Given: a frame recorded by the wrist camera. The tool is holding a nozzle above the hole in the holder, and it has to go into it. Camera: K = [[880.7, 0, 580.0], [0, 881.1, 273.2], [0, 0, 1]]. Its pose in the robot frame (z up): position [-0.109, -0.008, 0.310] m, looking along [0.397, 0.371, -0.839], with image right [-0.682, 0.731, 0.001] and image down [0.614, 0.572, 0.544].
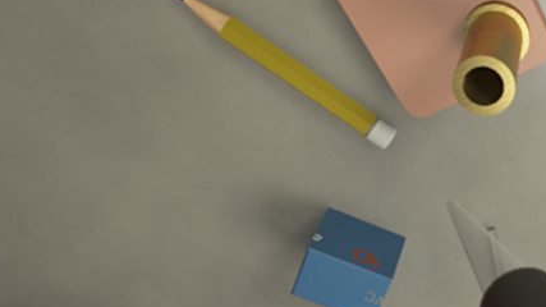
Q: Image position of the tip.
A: [451, 204]
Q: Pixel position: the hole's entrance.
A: [483, 86]
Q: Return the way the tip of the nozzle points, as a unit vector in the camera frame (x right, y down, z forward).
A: [-0.40, -0.48, 0.78]
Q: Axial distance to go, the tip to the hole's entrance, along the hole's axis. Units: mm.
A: 75 mm
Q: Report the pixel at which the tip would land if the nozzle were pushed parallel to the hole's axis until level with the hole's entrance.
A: [482, 83]
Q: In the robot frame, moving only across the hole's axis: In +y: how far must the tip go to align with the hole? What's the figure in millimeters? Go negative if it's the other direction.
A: 1
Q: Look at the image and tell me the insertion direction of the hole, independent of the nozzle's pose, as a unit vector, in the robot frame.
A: [0.00, 0.00, -1.00]
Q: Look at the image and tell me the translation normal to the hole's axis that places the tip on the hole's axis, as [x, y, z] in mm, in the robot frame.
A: [0.4, 0.9, 0.0]
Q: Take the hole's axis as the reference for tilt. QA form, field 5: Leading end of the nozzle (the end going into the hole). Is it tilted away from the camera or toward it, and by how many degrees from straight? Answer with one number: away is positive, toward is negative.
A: 9°
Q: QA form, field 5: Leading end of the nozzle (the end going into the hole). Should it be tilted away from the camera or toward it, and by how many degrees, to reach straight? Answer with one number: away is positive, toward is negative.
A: -9°
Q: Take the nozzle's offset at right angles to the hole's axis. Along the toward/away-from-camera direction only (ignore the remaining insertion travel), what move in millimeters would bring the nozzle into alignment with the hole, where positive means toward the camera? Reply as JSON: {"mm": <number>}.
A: {"mm": -1}
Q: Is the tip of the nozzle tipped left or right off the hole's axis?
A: left
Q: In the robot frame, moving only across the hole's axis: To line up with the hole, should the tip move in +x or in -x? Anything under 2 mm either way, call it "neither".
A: neither
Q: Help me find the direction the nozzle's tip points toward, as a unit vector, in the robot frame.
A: [0.29, -0.27, -0.92]
